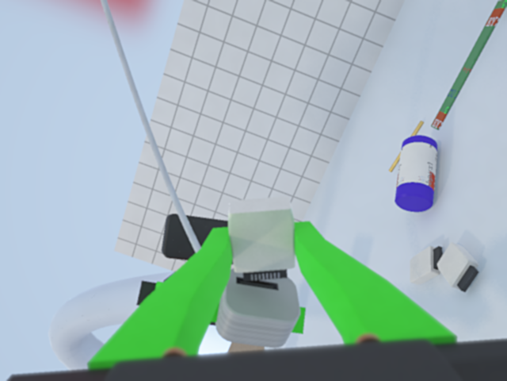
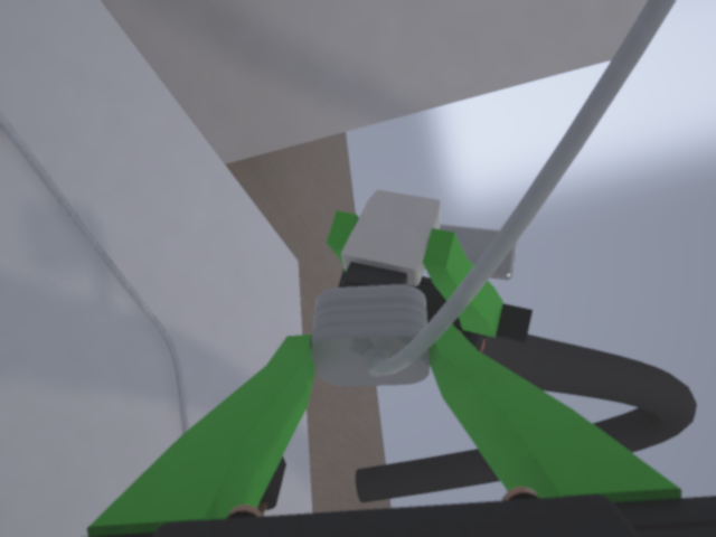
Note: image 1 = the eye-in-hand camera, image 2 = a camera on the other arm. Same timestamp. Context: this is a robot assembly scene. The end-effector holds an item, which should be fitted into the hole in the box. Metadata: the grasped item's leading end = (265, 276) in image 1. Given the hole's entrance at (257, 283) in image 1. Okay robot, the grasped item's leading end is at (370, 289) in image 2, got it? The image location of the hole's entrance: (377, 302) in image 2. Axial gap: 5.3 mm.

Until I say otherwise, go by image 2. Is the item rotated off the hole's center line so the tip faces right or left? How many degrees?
Left, 19°
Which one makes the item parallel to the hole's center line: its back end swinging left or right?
Left
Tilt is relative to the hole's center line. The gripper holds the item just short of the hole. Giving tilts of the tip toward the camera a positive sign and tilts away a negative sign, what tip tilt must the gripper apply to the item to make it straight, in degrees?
+3°
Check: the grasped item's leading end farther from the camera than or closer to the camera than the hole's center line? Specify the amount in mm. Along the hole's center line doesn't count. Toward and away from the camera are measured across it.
Farther, 0.4 mm
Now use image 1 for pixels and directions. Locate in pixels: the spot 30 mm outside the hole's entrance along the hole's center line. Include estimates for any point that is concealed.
(276, 235)
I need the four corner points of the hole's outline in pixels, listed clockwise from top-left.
(236, 276), (278, 283), (278, 290), (236, 283)
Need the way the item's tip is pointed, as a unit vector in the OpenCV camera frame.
[0.07, 0.83, 0.55]
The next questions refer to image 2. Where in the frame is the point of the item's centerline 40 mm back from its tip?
(407, 204)
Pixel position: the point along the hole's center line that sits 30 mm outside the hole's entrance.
(378, 233)
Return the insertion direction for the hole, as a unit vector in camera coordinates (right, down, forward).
[-0.03, 0.77, -0.64]
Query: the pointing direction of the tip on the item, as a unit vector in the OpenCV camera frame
[-0.35, 0.76, -0.55]
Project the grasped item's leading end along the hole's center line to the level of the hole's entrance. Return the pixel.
(370, 302)
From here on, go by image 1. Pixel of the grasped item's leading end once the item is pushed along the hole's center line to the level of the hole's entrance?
(262, 284)
